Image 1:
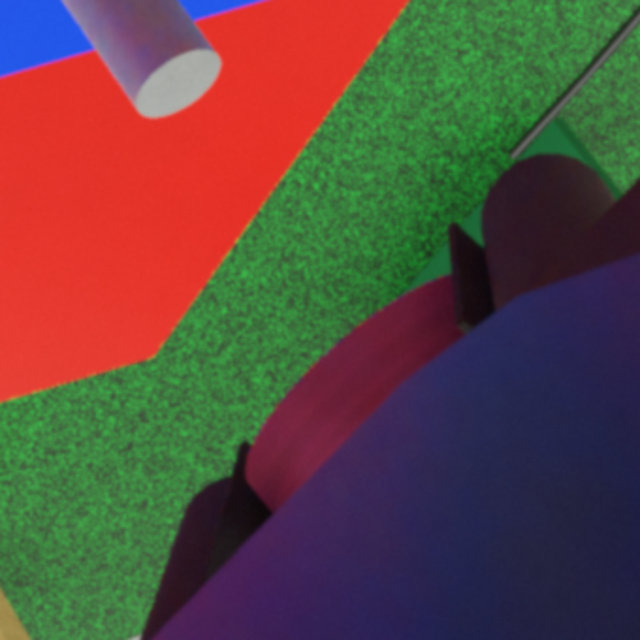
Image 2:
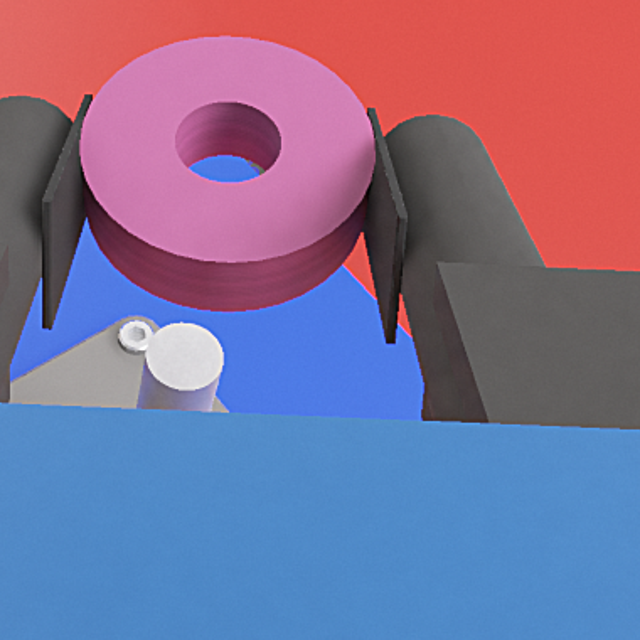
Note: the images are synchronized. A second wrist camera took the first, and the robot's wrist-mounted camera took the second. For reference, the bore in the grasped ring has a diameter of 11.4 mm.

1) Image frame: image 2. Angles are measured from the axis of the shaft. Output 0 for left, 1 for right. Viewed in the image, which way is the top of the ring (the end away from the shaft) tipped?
0
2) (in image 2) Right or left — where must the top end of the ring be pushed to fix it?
It must be pushed to the right.
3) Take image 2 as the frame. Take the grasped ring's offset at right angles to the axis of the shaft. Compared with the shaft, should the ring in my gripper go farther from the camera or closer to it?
It should go farther from the camera.
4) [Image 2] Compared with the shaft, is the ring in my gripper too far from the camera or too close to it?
It's too close to the camera.
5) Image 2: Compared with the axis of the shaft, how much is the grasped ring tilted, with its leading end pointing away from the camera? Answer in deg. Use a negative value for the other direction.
1.7
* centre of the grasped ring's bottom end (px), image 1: (370, 381)
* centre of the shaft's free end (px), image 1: (178, 84)
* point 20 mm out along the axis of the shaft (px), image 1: (277, 224)
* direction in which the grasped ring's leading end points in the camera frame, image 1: [-0.64, -0.72, 0.29]
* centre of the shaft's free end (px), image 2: (184, 355)
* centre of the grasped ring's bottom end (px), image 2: (225, 194)
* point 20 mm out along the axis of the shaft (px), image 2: (203, 271)
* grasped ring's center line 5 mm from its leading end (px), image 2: (227, 166)
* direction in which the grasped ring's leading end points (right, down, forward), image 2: [-0.04, 0.65, 0.76]
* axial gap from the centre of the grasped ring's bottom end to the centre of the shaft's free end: 41 mm
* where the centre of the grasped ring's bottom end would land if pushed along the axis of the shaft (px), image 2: (183, 383)
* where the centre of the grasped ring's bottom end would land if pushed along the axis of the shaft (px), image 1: (157, 76)
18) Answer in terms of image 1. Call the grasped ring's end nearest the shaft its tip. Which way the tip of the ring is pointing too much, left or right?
It points too much to the left.
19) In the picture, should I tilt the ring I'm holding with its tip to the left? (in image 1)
No
